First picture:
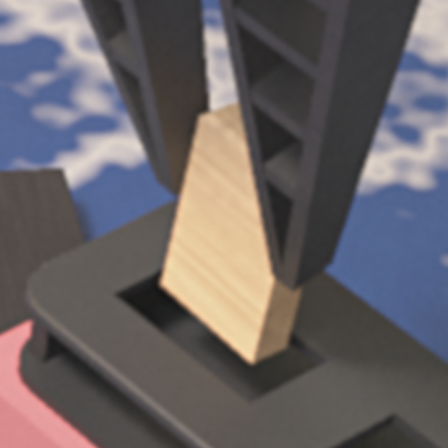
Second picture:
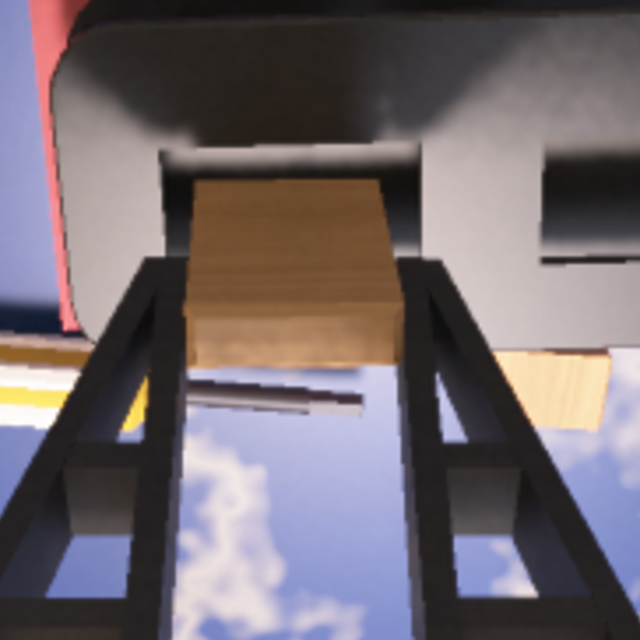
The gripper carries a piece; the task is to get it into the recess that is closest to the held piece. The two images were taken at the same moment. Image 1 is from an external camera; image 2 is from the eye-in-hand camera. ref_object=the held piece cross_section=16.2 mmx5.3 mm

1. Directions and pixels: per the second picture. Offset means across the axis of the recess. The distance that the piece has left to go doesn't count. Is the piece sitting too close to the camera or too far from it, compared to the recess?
Too close
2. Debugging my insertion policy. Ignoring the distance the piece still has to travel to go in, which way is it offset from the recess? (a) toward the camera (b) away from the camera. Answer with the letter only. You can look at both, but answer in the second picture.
a
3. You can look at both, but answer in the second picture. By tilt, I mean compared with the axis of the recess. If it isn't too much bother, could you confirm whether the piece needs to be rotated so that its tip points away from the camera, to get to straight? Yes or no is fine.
No
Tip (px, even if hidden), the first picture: [221, 320]
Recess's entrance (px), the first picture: [219, 327]
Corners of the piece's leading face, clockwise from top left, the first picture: [169, 290], [193, 279], [275, 350], [251, 361]
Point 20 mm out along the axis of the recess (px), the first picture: [242, 199]
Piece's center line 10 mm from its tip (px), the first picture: [237, 256]
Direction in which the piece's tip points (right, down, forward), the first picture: [-0.01, 0.72, 0.69]
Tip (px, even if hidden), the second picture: [286, 204]
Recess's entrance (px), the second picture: [292, 210]
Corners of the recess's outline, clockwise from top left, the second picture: [158, 149], [422, 141], [422, 268], [167, 276]
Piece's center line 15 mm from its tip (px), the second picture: [290, 272]
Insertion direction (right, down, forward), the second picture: [-0.01, -0.41, 0.91]
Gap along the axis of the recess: 0.4 mm
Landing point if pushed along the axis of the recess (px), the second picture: [286, 202]
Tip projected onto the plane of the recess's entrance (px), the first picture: [221, 322]
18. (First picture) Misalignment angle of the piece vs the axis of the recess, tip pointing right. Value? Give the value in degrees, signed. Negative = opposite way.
-3
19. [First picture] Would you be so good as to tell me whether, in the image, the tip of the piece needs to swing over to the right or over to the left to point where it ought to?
It needs to swing 3° over to the right.
